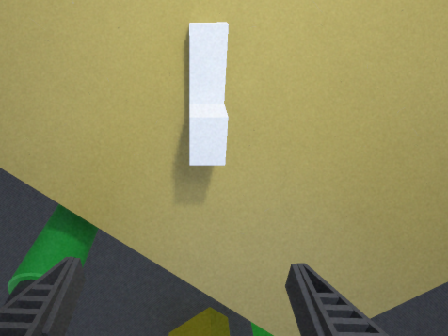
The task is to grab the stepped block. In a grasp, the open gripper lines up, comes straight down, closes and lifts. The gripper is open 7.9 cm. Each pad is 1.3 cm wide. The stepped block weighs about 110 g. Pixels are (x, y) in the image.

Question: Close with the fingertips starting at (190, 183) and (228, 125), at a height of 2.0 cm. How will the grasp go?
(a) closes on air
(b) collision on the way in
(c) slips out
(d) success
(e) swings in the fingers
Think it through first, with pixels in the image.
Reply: Way in: a finger hits the stepped block at (226, 136).
Answer: b
